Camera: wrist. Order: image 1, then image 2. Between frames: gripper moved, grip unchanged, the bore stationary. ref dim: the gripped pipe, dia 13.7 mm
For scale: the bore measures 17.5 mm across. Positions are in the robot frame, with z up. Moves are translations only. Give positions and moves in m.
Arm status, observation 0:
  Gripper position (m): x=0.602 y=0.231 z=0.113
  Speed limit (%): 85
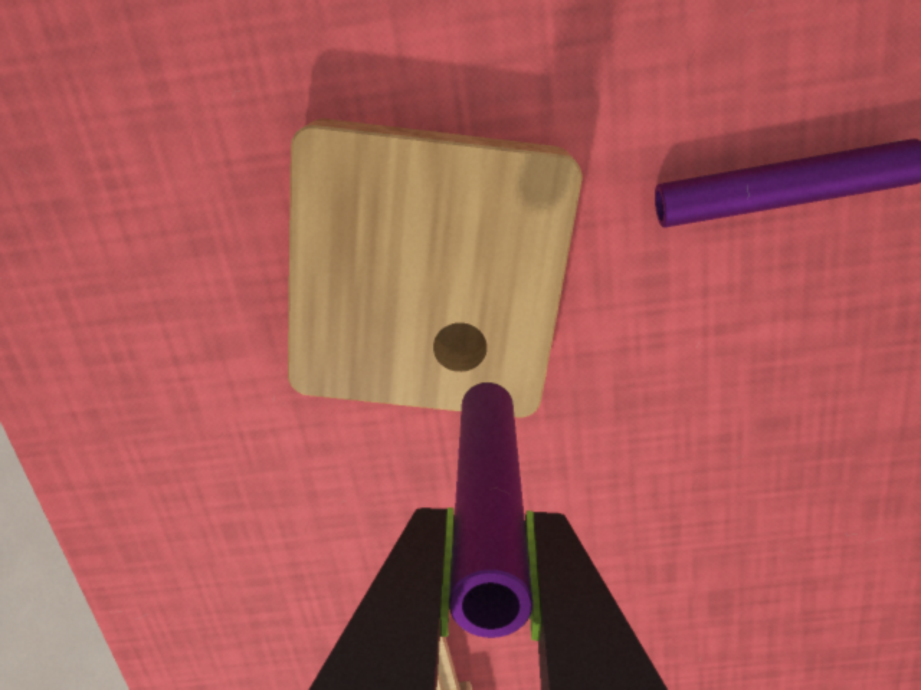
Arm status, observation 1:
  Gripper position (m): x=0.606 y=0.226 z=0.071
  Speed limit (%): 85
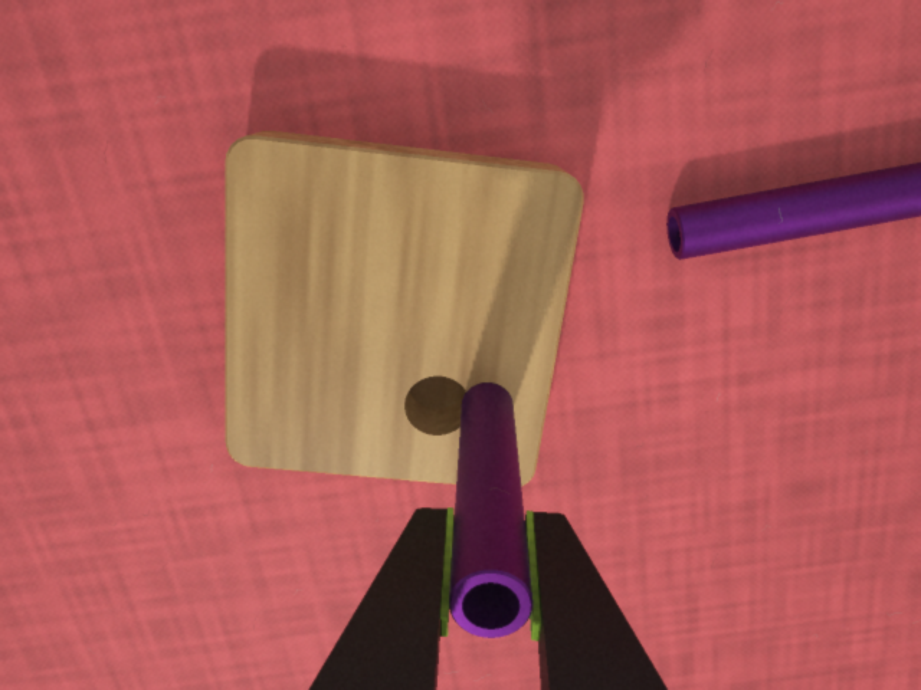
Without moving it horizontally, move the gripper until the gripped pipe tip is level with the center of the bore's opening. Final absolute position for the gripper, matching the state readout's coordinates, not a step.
x=0.606 y=0.226 z=0.070
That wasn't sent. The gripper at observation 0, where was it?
x=0.602 y=0.231 z=0.113
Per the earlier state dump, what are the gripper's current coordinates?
x=0.606 y=0.226 z=0.071
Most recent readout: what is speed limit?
85%
